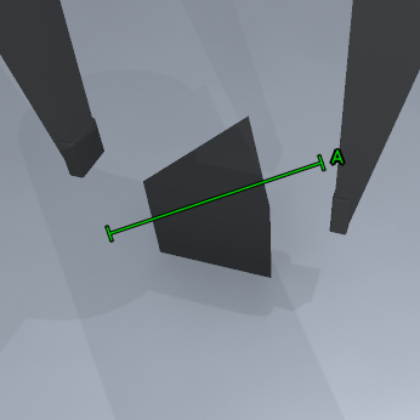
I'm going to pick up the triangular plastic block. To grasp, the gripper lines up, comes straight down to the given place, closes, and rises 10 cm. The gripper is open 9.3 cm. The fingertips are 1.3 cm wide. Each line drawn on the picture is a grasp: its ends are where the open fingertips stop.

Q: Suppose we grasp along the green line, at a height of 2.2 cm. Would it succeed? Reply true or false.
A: true
